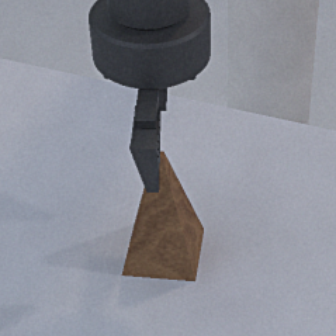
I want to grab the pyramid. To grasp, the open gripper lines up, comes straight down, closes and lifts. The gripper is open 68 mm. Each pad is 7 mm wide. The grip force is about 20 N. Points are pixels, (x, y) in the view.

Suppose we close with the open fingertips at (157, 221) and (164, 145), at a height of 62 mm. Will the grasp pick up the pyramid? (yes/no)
yes
